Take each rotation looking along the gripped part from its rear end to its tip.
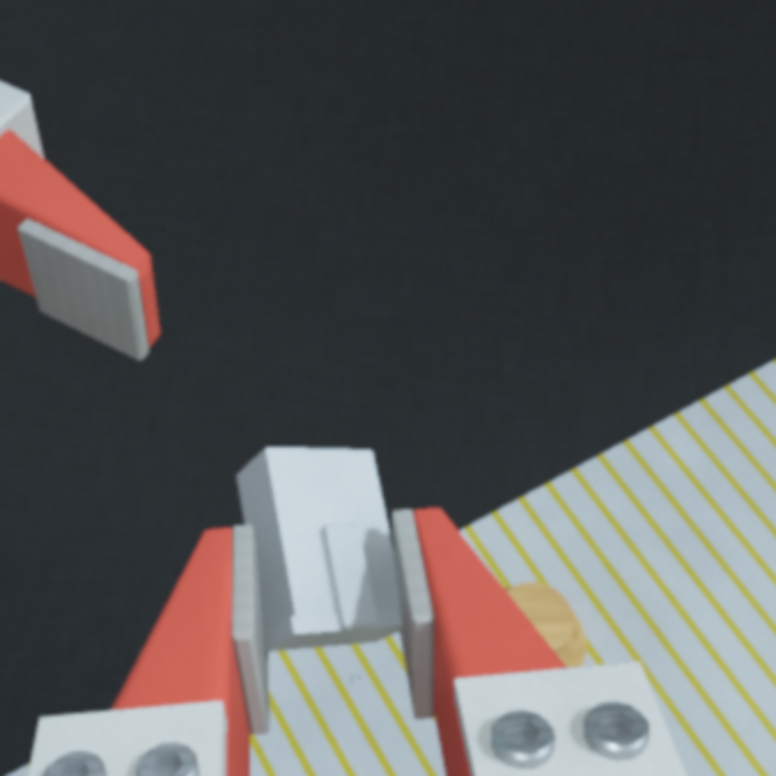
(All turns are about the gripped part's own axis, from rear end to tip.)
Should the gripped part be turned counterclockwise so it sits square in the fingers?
Yes
